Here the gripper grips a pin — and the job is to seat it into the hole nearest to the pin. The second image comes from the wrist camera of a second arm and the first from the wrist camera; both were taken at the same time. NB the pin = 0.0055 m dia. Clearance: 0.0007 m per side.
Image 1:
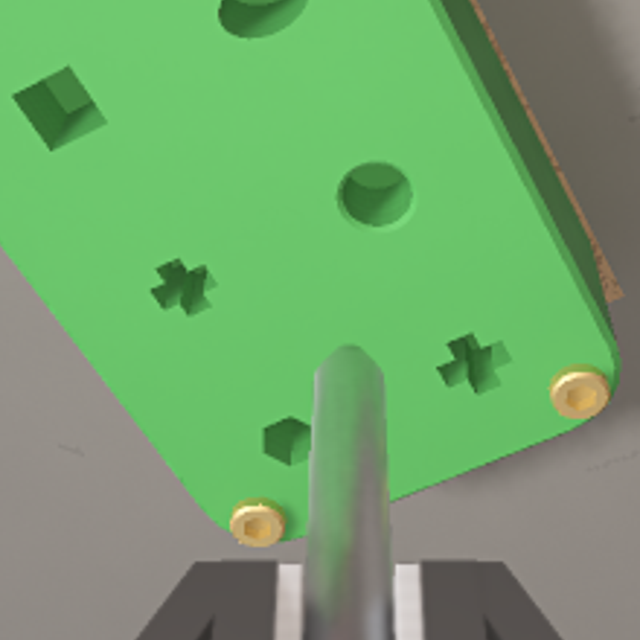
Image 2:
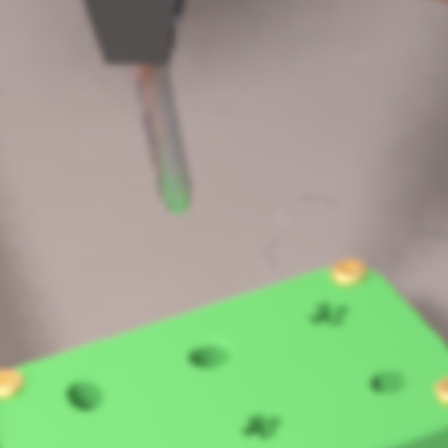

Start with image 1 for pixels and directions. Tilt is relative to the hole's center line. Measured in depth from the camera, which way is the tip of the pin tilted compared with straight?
Away from the camera
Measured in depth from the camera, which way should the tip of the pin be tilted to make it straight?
Toward the camera
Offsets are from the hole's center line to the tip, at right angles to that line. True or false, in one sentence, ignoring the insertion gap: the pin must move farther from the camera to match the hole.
True, it must move farther from the camera.
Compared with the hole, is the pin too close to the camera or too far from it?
Too close
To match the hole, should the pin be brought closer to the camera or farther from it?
Farther
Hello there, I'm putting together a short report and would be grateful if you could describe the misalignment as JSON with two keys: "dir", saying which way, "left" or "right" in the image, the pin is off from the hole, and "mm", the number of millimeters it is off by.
{"dir": "left", "mm": 2.3}
